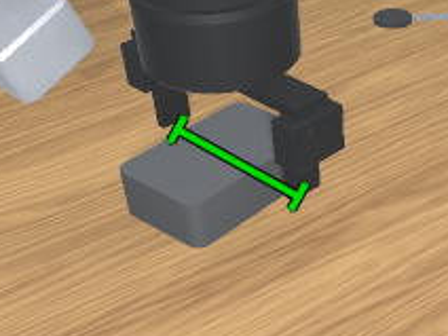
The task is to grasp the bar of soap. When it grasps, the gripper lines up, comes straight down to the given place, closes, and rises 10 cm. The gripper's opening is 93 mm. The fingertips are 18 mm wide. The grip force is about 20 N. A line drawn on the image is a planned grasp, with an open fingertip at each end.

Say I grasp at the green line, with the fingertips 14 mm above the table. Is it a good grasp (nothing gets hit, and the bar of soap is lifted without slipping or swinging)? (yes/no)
yes
